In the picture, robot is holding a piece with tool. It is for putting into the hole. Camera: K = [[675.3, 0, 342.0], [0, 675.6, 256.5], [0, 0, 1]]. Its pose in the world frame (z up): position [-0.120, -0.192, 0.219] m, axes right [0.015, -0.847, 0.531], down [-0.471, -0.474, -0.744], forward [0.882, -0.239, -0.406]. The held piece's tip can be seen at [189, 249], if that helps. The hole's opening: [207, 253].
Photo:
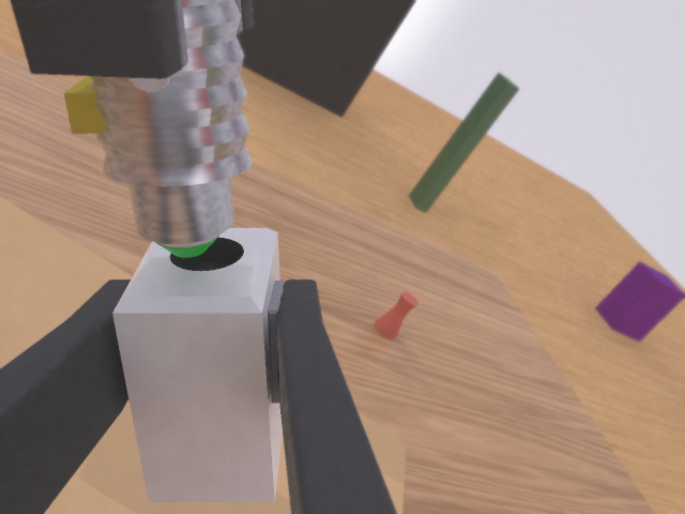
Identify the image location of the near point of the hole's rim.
[209, 270]

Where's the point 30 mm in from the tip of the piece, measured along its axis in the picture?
[170, 103]

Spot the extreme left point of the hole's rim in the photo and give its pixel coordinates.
[169, 257]

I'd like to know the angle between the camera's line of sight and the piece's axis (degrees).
63°

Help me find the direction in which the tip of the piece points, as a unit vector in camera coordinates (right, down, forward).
[0.01, 0.88, 0.48]

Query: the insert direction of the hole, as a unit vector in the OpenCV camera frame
[0.00, 0.88, 0.47]

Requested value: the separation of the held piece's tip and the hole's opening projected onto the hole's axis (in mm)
3.4 mm

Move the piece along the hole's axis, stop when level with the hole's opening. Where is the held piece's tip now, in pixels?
[191, 264]

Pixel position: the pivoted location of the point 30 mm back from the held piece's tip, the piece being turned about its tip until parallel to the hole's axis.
[171, 103]

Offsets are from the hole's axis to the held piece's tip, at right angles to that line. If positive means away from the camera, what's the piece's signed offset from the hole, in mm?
-4.2 mm

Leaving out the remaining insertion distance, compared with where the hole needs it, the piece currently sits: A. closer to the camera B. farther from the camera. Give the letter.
A

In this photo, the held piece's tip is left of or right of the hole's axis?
left

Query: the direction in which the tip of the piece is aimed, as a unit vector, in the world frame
[0.01, -0.54, -0.84]

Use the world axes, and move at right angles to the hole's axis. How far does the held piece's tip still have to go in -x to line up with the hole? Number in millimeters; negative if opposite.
-4.9

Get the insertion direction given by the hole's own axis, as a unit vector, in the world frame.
[0.00, -0.53, -0.85]
